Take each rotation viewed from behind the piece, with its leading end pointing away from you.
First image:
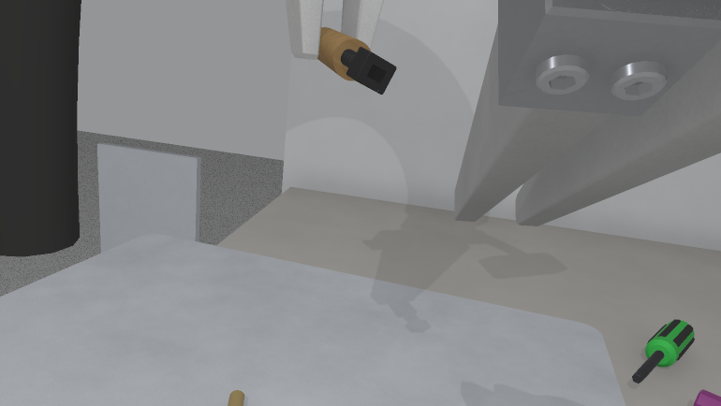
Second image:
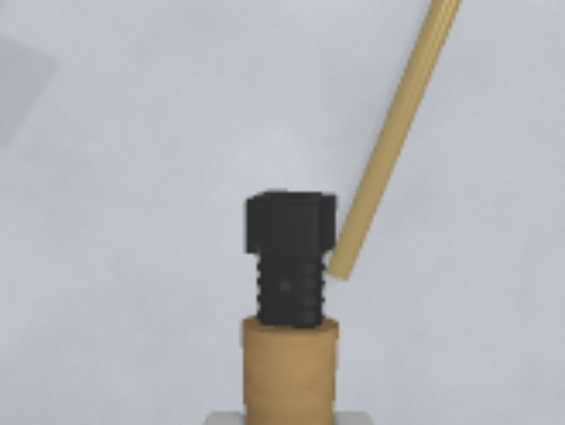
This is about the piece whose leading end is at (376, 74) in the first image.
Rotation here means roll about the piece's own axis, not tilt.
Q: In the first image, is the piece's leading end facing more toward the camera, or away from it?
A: toward

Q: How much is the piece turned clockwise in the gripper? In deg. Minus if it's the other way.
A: -20
